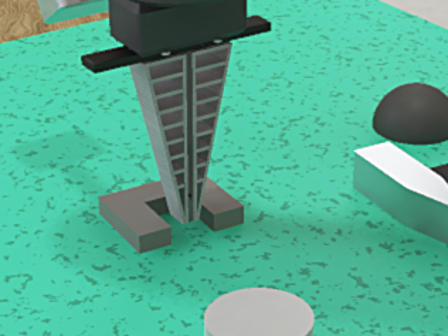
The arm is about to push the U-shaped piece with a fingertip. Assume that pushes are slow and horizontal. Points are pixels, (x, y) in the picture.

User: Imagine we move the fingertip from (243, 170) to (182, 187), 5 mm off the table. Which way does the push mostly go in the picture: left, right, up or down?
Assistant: left

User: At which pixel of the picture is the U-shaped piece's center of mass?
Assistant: (168, 207)

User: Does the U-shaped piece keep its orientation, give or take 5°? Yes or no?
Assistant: No
